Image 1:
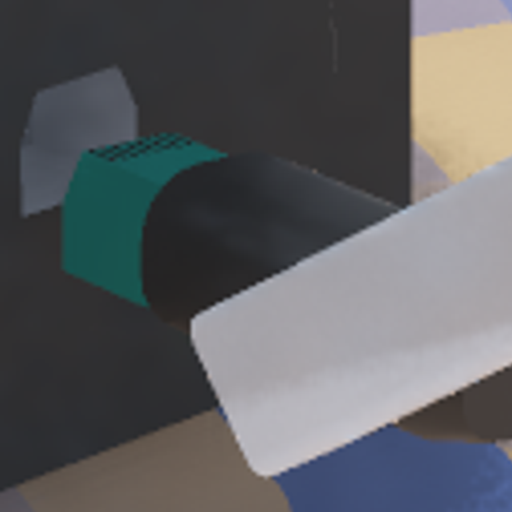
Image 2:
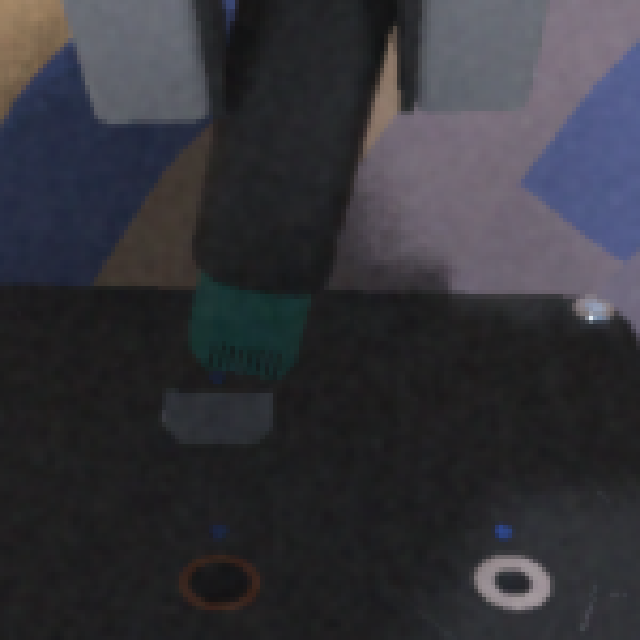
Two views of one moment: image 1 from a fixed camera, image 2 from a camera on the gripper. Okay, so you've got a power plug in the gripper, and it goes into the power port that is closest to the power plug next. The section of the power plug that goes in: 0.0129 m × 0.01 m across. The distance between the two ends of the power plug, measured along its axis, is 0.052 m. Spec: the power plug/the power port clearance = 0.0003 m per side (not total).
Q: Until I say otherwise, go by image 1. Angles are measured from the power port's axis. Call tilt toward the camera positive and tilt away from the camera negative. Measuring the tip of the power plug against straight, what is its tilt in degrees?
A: -8°
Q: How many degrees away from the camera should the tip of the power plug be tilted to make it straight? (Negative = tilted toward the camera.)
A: -8°
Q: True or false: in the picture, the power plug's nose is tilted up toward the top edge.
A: True
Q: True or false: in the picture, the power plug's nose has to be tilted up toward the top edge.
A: False
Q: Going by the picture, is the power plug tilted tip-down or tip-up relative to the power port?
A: tip-up
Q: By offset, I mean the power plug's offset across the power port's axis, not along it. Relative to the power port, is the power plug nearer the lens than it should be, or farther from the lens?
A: Nearer
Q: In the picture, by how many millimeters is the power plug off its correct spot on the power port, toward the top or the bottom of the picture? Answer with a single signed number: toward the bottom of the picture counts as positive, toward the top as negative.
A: +3.6 mm
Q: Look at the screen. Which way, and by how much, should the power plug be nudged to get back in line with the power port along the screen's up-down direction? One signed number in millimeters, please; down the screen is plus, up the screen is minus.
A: -3.6 mm
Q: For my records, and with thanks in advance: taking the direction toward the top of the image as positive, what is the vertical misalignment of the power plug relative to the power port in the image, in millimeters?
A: -3.6 mm
